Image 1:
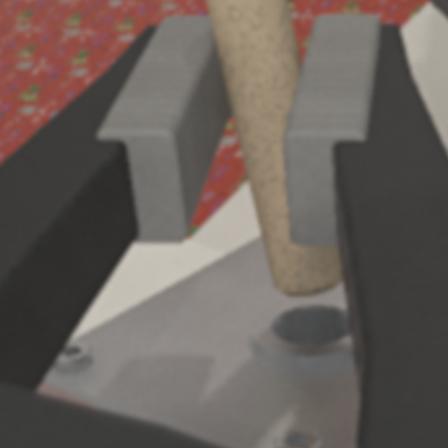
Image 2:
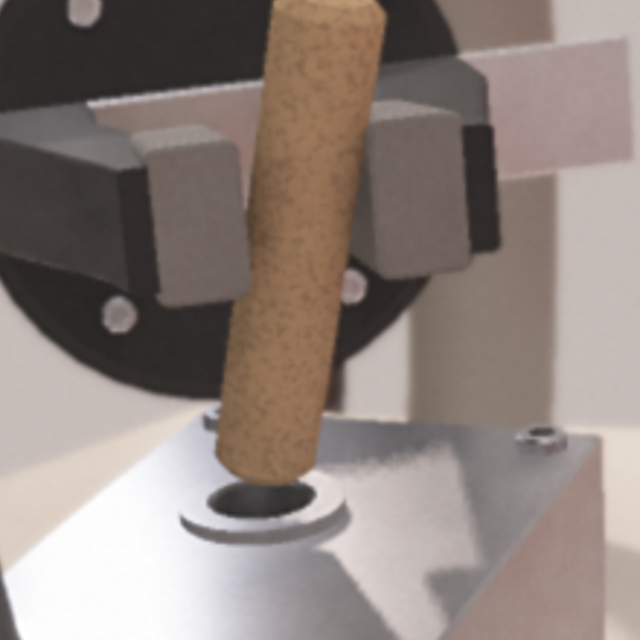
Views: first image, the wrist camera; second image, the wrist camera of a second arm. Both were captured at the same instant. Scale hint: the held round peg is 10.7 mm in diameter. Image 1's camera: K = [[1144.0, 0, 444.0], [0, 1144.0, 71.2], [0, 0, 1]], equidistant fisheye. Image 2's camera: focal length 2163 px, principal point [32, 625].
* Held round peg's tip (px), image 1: [313, 286]
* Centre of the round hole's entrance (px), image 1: [313, 324]
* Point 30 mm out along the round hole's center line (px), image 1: [303, 121]
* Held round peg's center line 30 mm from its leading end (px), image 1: [264, 80]
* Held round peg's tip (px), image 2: [262, 468]
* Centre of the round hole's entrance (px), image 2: [261, 498]
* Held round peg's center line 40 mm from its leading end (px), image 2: [316, 99]
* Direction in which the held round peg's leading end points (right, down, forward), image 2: [-0.08, 0.86, 0.51]
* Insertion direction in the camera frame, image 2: [0.12, 0.90, 0.42]
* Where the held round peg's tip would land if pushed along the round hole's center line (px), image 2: [266, 507]
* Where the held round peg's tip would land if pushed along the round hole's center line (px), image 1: [314, 314]
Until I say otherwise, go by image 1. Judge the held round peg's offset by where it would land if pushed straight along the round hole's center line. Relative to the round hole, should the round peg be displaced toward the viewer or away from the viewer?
Toward the viewer
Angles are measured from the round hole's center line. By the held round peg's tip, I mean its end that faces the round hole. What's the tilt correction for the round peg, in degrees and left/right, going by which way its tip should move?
10° left
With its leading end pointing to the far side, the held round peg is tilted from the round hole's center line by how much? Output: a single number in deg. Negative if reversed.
-7
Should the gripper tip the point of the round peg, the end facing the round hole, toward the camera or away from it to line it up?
Away from it
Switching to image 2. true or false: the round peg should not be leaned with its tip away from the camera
true
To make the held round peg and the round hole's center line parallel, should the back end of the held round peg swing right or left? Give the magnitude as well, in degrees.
Left, 11°
